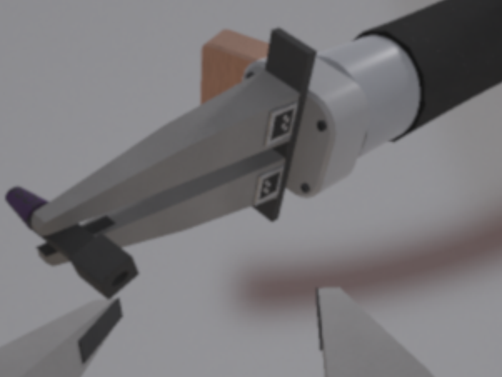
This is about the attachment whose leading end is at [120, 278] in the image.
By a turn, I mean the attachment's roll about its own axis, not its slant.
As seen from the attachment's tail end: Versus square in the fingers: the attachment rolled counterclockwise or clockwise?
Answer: Clockwise

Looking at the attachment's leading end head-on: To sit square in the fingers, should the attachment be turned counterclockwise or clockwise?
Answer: Clockwise

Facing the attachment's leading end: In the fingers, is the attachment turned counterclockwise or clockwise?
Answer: Counterclockwise

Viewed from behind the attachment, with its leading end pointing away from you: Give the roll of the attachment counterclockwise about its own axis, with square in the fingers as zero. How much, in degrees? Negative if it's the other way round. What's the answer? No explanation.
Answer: -14
